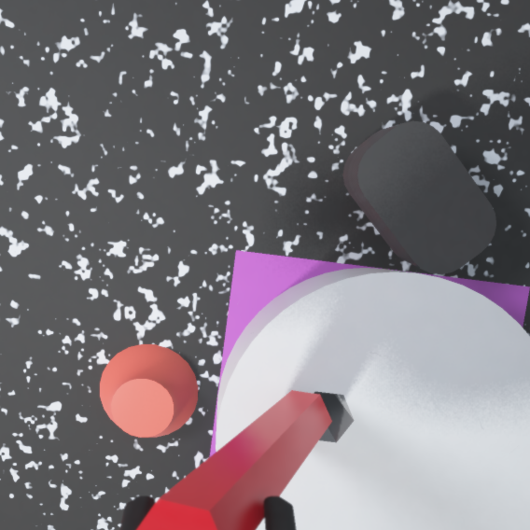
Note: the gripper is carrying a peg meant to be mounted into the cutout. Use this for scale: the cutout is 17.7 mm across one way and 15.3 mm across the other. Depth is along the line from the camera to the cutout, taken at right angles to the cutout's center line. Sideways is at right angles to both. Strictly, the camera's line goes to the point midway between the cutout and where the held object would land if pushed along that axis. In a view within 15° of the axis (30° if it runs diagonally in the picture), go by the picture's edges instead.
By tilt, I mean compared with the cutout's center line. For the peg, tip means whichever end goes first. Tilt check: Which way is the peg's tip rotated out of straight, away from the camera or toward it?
The tip is rotated 11.8° away from the camera.
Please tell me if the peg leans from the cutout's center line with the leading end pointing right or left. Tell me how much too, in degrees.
Right, 16.3 deg
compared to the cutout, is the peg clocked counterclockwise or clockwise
counterclockwise
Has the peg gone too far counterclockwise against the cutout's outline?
Yes
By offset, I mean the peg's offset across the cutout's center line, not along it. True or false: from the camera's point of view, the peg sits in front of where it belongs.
True
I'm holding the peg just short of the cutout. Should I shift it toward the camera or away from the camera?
I should shift it away from the camera.
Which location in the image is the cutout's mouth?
(325, 417)
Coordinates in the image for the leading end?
(303, 416)
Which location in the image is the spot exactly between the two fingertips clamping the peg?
(209, 503)
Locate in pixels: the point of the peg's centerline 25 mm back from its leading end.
(283, 438)
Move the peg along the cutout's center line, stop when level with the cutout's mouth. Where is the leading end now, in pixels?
(302, 413)
